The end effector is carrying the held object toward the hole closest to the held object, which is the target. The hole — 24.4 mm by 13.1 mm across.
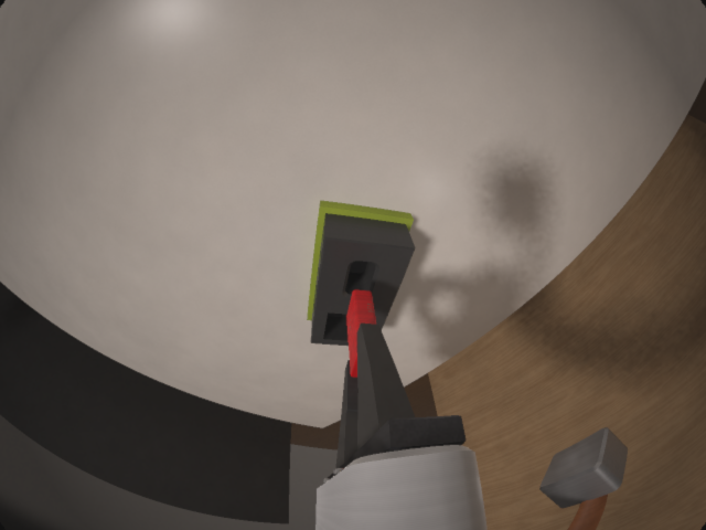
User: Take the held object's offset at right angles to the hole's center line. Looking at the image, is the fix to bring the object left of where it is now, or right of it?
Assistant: The fix is to bring it right.
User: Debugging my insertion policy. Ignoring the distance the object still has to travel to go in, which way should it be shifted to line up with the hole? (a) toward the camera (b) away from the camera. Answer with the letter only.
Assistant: a
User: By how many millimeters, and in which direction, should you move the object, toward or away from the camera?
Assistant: 2.2 mm toward the camera
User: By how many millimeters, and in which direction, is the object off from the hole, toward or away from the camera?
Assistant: 2.2 mm away from the camera
